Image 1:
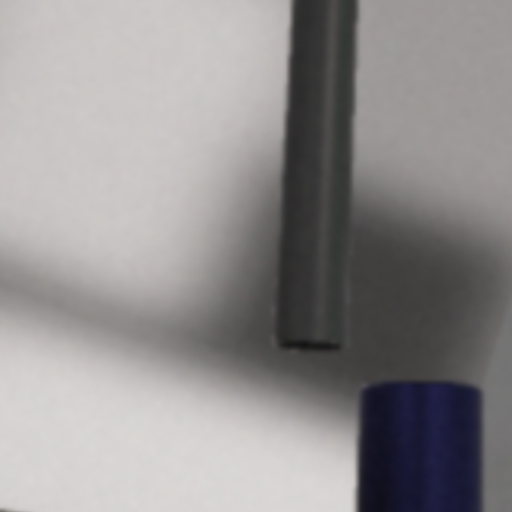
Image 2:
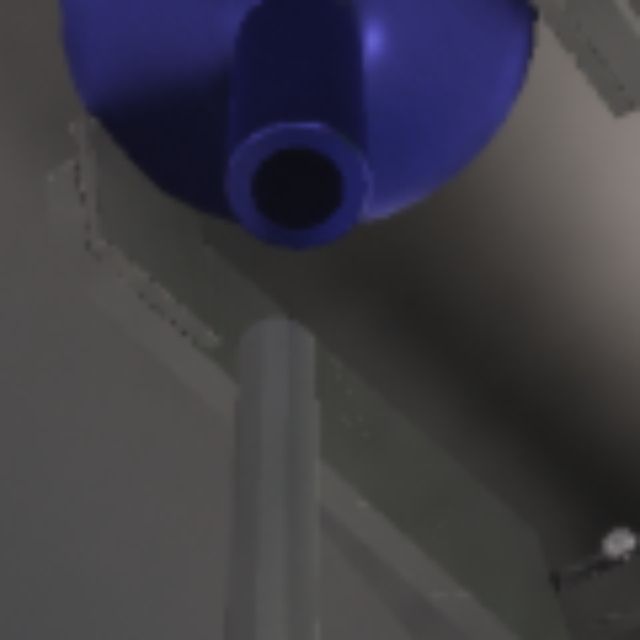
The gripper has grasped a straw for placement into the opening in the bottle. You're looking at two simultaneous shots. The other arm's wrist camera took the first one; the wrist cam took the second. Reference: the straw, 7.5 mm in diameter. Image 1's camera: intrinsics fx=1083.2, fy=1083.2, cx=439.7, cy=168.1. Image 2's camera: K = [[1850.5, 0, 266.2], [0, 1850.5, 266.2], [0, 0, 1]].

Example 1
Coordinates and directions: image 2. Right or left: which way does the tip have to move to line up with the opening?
Right

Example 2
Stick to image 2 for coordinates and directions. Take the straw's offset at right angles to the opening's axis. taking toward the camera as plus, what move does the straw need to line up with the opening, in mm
+16.5 mm

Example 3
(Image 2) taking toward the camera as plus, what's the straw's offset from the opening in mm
-16.5 mm
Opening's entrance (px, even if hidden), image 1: (420, 387)
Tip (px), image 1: (309, 346)
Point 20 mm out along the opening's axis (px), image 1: (423, 212)
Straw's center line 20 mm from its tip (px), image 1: (318, 155)
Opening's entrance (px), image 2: (297, 188)
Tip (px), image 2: (276, 349)
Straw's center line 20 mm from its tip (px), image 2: (274, 477)
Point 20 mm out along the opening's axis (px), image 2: (297, 303)
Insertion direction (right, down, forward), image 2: [0.02, -0.52, 0.85]
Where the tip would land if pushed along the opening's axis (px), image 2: (277, 335)
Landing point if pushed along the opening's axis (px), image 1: (308, 371)
